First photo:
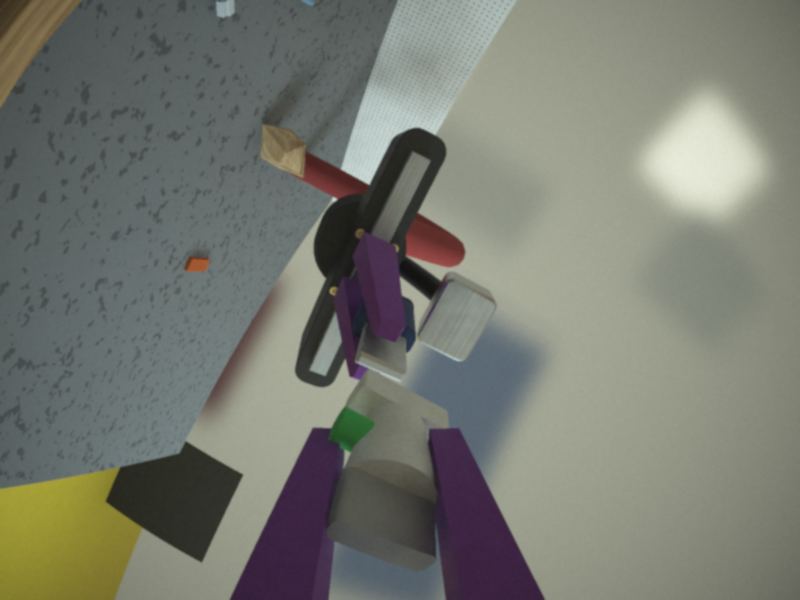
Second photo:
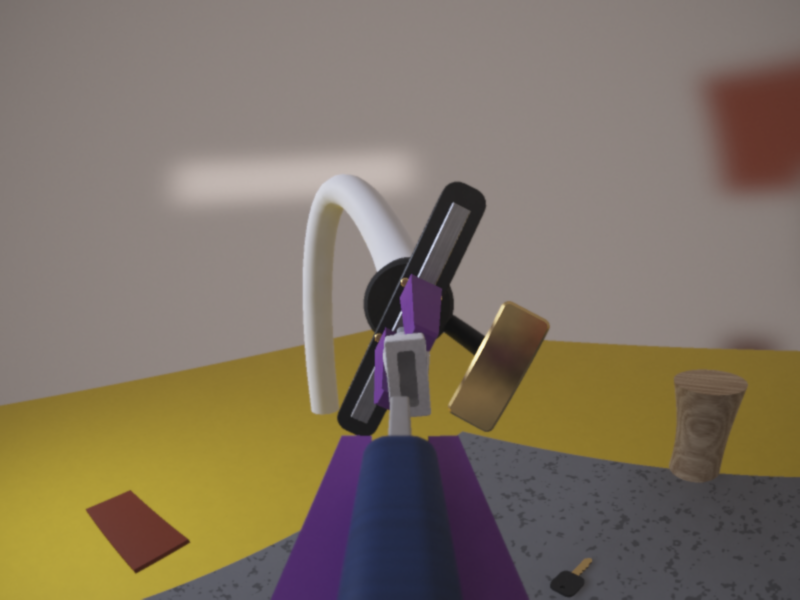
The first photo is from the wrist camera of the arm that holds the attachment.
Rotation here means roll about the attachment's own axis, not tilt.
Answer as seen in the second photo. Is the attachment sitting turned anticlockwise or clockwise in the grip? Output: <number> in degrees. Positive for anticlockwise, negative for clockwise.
30
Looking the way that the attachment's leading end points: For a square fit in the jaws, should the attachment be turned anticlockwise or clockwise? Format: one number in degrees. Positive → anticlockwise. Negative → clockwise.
30
